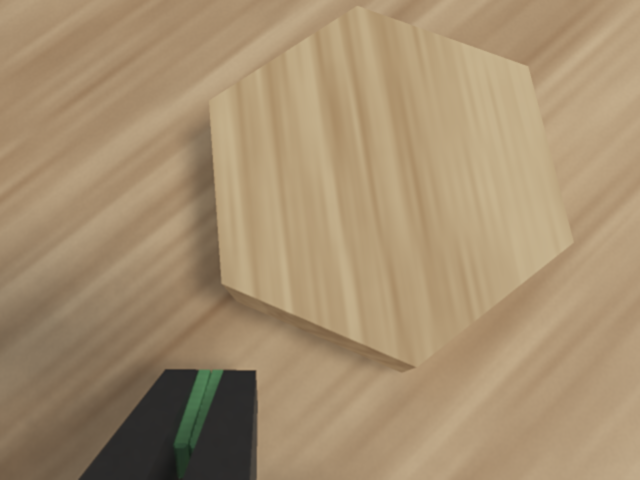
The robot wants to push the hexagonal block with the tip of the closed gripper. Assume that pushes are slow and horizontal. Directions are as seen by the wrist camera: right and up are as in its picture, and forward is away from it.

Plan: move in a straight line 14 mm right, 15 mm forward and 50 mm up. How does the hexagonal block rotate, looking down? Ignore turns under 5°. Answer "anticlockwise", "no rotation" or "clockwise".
clockwise
